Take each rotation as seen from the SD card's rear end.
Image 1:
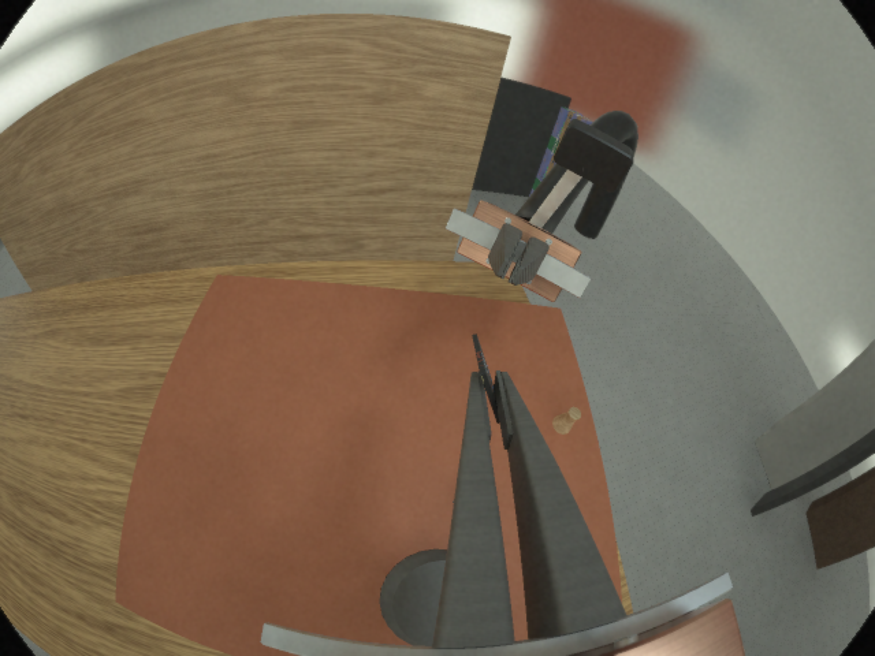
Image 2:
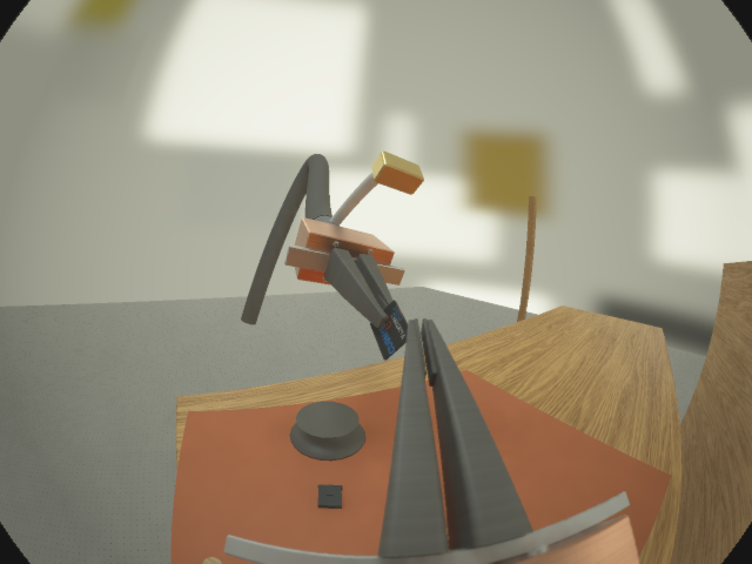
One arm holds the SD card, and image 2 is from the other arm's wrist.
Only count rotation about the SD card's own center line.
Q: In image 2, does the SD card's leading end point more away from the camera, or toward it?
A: Toward

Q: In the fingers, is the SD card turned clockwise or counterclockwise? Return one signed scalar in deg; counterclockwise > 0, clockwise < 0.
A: 20.0
